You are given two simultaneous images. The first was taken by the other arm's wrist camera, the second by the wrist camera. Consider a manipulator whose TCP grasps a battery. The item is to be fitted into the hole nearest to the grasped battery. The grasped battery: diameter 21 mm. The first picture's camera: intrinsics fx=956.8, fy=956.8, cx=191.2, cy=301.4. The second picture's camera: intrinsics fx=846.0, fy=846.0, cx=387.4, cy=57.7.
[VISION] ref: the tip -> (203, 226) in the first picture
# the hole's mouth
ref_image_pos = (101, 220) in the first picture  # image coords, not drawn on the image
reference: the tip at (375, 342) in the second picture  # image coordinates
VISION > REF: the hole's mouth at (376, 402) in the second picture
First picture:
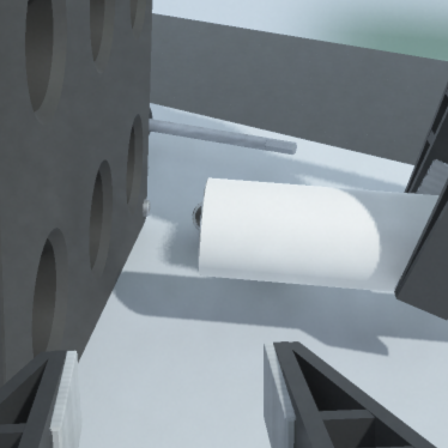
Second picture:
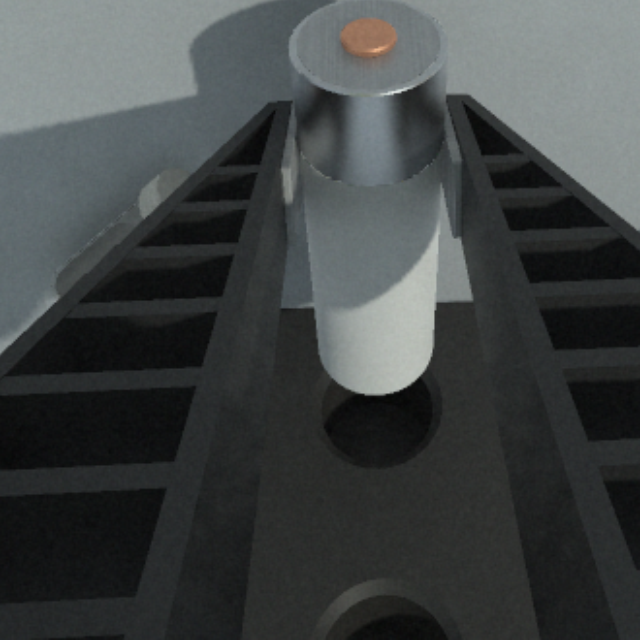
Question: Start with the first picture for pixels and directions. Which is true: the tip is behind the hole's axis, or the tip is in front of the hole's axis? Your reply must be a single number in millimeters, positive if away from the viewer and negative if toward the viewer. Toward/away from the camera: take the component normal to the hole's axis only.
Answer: -0.2
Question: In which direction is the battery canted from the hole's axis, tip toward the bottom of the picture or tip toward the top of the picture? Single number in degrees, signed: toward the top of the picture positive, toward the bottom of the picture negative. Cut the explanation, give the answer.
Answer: 0
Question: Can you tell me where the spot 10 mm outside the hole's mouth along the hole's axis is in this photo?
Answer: (147, 224)
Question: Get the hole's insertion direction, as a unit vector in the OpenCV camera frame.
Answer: [-0.99, -0.09, 0.08]
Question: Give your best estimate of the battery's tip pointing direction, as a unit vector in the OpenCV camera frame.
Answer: [-0.99, -0.09, 0.08]
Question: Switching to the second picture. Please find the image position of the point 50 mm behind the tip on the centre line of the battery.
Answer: (371, 149)
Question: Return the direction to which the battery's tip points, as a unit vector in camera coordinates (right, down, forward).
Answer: [0.00, 0.78, 0.63]
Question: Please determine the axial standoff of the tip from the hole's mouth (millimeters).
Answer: 22.2 mm
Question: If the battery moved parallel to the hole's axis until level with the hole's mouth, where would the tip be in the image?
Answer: (377, 404)
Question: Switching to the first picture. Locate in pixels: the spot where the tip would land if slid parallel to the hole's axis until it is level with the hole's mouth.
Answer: (101, 218)
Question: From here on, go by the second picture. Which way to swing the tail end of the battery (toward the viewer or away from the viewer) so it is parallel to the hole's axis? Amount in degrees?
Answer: 0°
